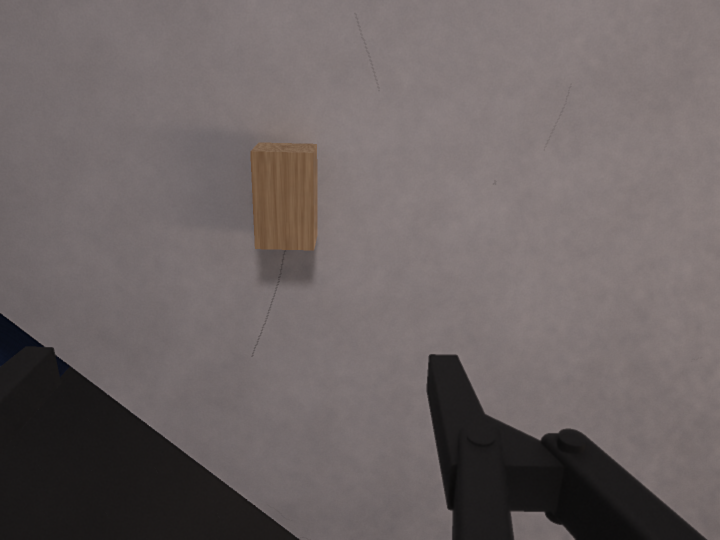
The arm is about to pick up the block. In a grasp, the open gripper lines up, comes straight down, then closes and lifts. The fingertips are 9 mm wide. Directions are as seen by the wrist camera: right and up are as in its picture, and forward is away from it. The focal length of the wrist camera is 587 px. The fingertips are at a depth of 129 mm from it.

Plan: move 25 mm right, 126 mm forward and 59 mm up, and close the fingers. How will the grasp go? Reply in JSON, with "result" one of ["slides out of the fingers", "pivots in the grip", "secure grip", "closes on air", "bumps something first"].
{"result": "bumps something first"}

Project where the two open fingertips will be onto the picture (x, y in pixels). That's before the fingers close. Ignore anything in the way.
(264, 182) and (450, 186)

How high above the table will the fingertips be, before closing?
10 mm
